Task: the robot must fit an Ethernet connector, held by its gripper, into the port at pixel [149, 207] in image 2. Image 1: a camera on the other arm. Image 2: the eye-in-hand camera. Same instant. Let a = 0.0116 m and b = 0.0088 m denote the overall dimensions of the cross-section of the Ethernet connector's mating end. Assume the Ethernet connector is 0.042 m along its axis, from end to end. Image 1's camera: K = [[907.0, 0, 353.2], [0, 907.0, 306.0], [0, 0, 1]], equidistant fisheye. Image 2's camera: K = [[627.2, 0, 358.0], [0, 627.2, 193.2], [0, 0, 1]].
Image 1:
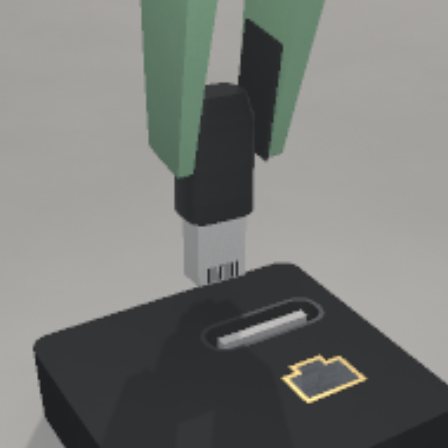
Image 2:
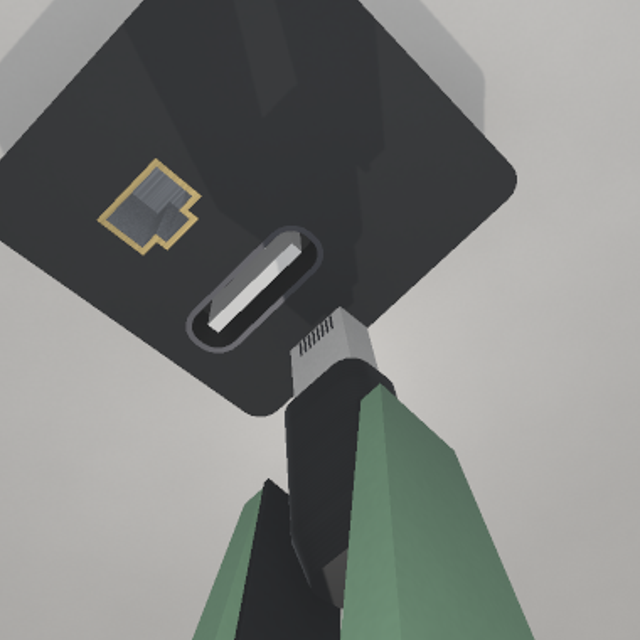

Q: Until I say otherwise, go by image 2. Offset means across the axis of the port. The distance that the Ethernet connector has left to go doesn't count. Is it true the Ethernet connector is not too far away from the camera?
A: No
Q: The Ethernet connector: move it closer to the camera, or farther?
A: Closer
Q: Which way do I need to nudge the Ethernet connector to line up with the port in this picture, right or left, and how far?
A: Left, 30.9 mm
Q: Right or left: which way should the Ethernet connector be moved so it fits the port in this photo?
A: left
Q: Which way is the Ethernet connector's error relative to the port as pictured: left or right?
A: Right
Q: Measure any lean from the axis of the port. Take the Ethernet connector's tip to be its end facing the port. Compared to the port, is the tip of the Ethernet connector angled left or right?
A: Left.
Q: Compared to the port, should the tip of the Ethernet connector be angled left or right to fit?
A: Right.
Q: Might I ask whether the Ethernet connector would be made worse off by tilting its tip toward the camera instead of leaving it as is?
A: Yes
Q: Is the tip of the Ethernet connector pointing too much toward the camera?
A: Yes
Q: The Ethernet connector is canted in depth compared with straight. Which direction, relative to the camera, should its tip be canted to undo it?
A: Away from the camera
